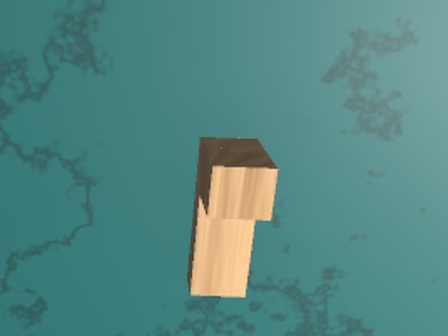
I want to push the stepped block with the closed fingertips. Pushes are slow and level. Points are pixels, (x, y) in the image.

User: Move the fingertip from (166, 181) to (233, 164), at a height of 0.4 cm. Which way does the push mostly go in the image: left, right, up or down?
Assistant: right

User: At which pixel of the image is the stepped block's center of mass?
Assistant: (227, 207)

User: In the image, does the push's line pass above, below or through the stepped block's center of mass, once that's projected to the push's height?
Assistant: Above it

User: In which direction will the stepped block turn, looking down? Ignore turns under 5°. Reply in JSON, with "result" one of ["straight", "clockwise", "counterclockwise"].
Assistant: {"result": "clockwise"}
